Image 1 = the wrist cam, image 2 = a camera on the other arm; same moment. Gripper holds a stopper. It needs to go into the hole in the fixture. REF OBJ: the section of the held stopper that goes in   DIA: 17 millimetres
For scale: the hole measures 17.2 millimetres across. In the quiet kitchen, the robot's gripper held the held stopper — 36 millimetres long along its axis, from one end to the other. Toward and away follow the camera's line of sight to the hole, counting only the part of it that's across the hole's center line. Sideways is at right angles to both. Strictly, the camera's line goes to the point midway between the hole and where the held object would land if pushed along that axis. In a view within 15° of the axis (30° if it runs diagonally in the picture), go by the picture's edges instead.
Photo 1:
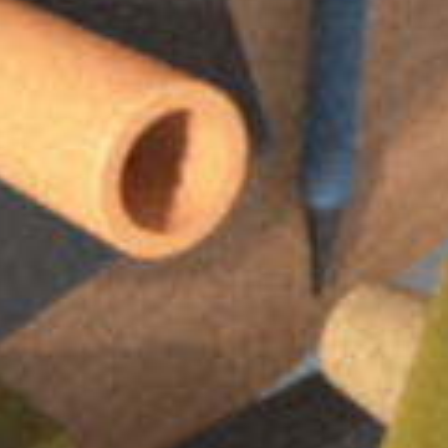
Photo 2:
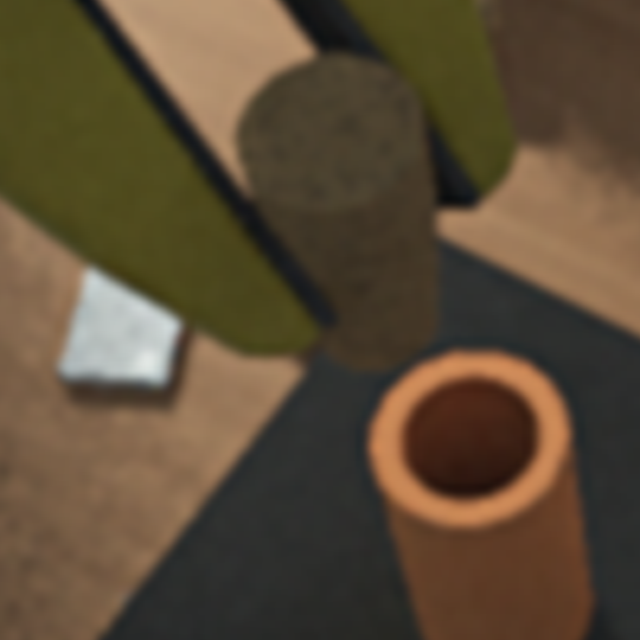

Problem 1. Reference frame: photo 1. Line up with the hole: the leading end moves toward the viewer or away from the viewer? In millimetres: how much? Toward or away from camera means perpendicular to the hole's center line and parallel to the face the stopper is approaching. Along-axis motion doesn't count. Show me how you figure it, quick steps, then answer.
Photo 1: leading end at (363, 332), hole at (175, 171)
Photo 2: leading end at (377, 318), hole at (470, 437)
Let g be the gap along the axis, d the offset away from photo 1's camera, and s the offset downward in photo 1
s ≈ 6.4 mm
In photo 1 it looks 27.4 mm out along the axis: 0.67 g + 0.74 d - 0.02 s = 27.4
In photo 2 it looks 14.8 mm out along the axis: 0.47 g - 0.86 d + 0.18 s = 14.8
Solving: g = 36.6 mm, d = 4.1 mm
Final answer: toward, 4.1 mm
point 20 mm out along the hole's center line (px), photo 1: (275, 223)
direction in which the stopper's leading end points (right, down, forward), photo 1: [-0.75, -0.30, 0.59]
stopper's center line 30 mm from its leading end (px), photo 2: (338, 166)
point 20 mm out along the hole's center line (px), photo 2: (453, 357)
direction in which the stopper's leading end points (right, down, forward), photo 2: [-0.02, 0.56, 0.83]
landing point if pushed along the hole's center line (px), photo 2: (416, 470)
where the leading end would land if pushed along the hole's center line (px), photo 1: (171, 226)
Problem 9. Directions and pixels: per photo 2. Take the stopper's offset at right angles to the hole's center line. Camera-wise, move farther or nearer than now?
Farther
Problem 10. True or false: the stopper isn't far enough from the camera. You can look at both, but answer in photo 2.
True
